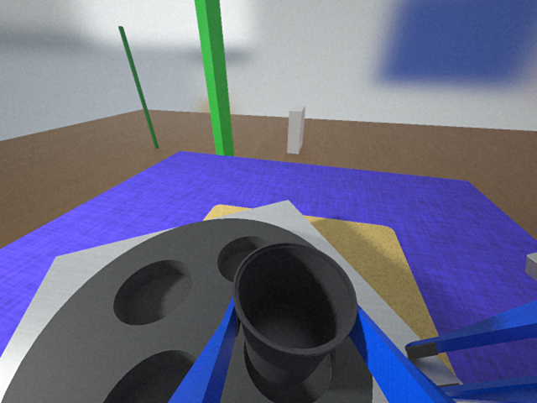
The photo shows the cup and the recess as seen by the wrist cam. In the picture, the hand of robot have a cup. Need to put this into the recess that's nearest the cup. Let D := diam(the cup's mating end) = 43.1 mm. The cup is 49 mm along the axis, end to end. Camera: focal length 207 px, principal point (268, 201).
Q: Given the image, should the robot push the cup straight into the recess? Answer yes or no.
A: No. Tilt the cup's upper end 3° to the left, pivoting on its leading end. Then guide it straight in.
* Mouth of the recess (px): (289, 345)
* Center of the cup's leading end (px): (283, 337)
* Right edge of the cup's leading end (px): (320, 346)
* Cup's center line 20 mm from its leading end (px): (287, 319)
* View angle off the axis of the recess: 23°
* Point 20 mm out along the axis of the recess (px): (291, 328)
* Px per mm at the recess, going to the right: 1.7
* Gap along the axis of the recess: 9.8 mm
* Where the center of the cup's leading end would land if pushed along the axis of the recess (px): (282, 345)
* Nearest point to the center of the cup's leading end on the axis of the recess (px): (290, 337)
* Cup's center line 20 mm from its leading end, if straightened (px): (284, 319)
